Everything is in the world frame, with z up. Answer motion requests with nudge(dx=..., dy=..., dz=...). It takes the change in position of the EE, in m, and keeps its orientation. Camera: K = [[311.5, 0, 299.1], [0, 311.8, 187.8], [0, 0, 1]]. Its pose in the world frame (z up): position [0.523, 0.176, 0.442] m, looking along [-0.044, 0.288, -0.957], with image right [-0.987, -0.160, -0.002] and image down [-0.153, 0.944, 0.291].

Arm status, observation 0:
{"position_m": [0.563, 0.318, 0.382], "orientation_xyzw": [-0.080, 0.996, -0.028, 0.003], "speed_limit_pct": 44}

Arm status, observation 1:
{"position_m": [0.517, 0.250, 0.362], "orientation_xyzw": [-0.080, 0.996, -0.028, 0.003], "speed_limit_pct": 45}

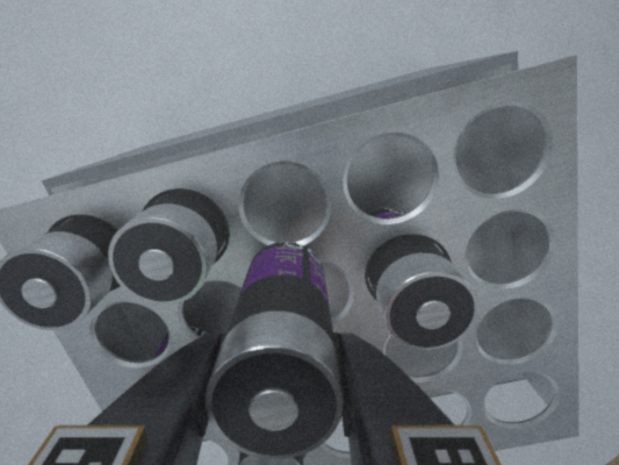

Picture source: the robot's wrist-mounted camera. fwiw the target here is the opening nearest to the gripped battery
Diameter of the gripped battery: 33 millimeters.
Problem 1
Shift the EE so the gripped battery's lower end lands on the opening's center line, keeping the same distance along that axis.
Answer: nudge(dx=-0.012, dy=0.008, dz=0.000)

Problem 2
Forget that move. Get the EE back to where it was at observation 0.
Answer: nudge(dx=0.046, dy=0.068, dz=0.020)
